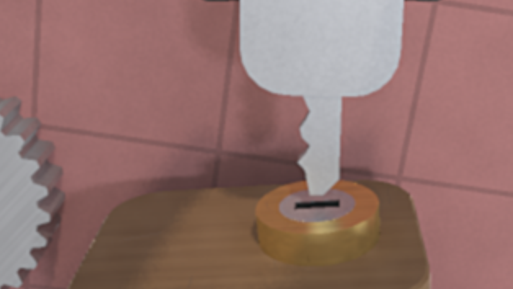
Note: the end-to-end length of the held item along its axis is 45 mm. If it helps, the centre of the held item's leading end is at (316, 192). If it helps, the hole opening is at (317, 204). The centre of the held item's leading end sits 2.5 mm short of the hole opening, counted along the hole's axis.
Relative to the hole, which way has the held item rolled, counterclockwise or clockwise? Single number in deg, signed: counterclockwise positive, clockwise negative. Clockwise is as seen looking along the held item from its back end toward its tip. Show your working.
Across its tip, its midline runs from (310, 191) to (322, 192)
Matched to the hole, that would run from (310, 191) to (322, 192)
So it's rolled about 0°
So: 0
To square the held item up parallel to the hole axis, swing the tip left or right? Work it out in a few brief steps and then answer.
Tip at (316, 192)
30 mm back along its center line: (321, 25)
If it were straight, that would be at (304, 26)
The difference has a component of 16.3 px right
At about 6.08 px/mm, that's 16.3 / 6.08 = 2.7 mm
Its back end leans asin(2.7 / 30) = 5° that way, so its tip points left
So: Right
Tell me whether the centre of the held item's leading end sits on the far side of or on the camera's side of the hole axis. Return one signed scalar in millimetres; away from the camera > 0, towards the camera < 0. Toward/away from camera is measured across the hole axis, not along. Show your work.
Tip at (316, 192), hole at (317, 204)
Gap along the axis ≈ 2.5 mm
Pushed straight in, it lands at (317, 204)
Its miss has a component of 0.0 px towards the camera
Scale that way ≈ 2.46 px/mm
Offset = 0.0 / 2.46 = 0.0 mm
So: 0.0
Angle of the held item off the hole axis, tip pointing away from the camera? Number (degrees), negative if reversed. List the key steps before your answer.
If it were straight, the held item would be seen about 65° from end-on
It's seen about 65° from end-on
Its back end leans 65 - 65 = 0°
So: 0
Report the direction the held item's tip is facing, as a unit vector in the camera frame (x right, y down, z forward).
[-0.03, 0.94, 0.33]
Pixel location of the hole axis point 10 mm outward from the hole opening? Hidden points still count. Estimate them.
(313, 152)
